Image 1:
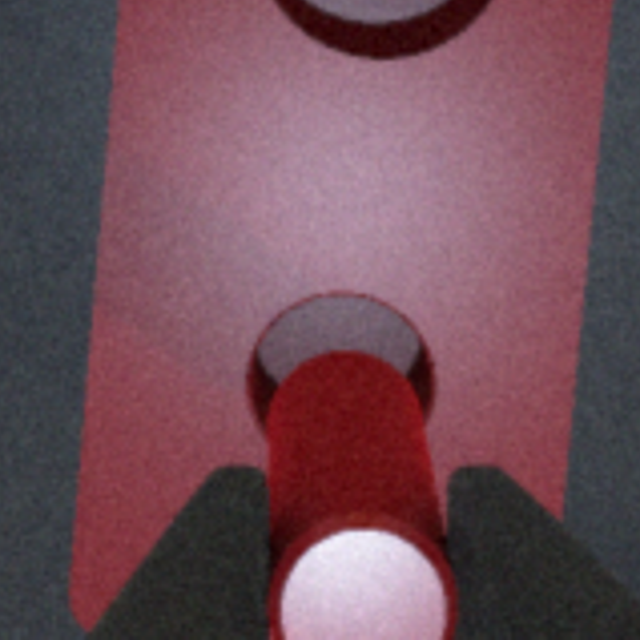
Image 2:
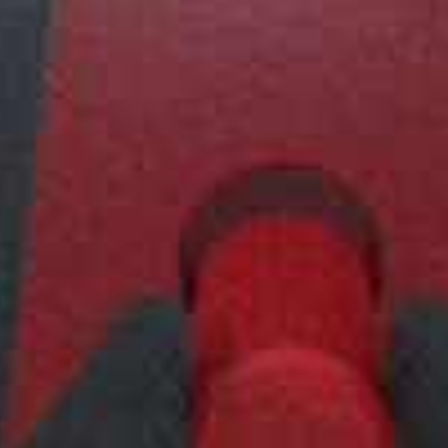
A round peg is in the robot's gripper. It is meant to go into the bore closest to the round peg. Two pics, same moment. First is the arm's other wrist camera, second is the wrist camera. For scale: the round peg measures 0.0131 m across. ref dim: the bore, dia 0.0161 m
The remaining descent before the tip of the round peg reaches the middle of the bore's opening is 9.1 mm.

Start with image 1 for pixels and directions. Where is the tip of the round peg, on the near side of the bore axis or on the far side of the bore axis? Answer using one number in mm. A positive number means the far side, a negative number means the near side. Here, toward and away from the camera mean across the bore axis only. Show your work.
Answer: Tip at x=344, y=422, bore at x=341, y=385
Gap along the axis ≈ 9.1 mm
Pushed straight in, it lands at x=342, y=383
Its miss has a component of 1.8 px to the near side
Scale that way ≈ 11.04 px/mm
Offset = 1.8 / 11.04 = 0.2 mm
Final answer: -0.2

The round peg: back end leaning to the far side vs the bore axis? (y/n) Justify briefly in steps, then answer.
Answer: If it were straight, the round peg would be seen about 21° from end-on
It's seen about 19° from end-on
Its back end leans 21 - 19 = 2° to the near side, so its tip points to the far side
Final answer: no

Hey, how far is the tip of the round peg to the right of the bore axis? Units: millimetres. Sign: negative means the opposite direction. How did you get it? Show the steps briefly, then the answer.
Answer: Tip at x=344, y=422, bore at x=341, y=385
Gap along the axis ≈ 9.1 mm
Pushed straight in, it lands at x=342, y=383
Its miss has a component of 1.4 px right
Scale that way ≈ 11.29 px/mm
Offset = 1.4 / 11.29 = 0.1 mm
Final answer: 0.1
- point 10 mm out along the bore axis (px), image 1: x=343, y=428
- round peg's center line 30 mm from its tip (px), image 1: x=359, y=566
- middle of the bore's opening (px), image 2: x=281, y=271
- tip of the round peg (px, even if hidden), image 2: x=283, y=299
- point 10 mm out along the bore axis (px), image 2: x=284, y=299
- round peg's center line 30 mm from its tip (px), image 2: x=288, y=420
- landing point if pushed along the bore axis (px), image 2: x=280, y=273
